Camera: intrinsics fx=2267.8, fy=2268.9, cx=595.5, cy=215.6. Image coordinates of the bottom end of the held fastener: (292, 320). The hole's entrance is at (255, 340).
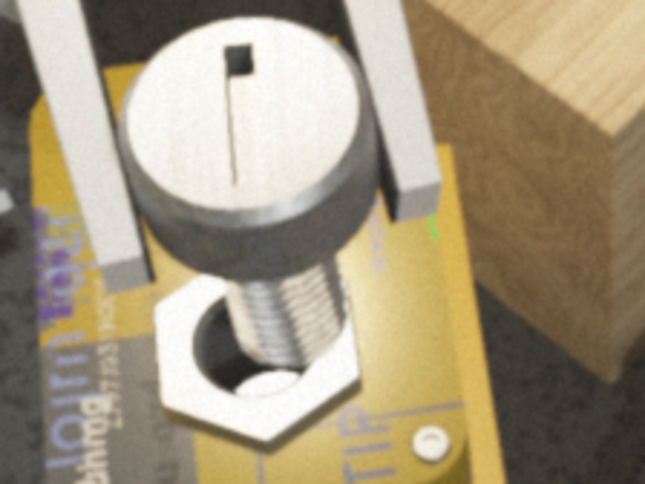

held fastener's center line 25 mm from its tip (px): (270, 225)
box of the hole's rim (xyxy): [198, 291, 312, 391]
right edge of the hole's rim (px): (311, 326)
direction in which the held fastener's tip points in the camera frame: [0.00, 0.53, 0.85]
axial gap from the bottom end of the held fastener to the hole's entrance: 8.3 mm
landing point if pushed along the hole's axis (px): (299, 348)

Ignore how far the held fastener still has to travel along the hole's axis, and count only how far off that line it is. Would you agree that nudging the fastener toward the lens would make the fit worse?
Yes

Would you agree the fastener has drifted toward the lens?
Yes

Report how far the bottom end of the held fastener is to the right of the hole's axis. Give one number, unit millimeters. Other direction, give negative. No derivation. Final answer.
5.7

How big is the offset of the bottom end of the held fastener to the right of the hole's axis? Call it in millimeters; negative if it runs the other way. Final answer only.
5.7
